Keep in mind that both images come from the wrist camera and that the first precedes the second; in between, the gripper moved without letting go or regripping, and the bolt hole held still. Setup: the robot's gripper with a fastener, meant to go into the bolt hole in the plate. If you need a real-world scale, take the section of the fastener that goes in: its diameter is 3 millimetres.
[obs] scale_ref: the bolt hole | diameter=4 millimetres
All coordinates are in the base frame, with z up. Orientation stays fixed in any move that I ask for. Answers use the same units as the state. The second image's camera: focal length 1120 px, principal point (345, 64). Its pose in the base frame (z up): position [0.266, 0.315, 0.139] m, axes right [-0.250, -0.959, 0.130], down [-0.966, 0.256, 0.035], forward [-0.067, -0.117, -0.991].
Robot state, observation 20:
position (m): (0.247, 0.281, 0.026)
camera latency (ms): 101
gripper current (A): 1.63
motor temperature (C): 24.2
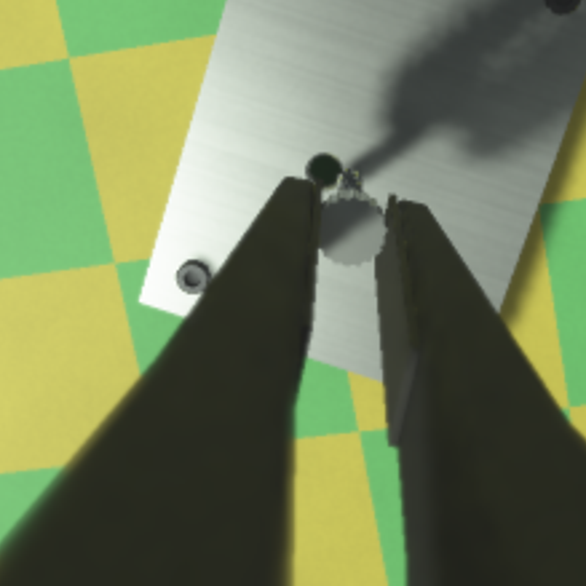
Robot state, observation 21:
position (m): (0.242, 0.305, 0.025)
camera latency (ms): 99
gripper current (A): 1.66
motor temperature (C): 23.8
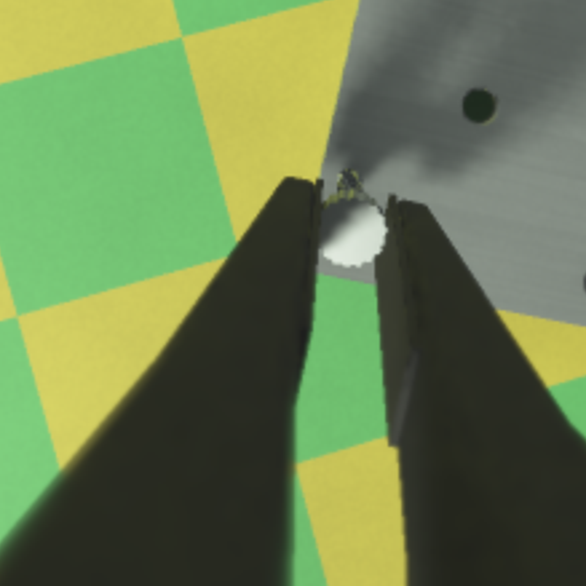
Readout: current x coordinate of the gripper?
0.242 m
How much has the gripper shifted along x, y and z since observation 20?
(-0.005, 0.024, -0.001)
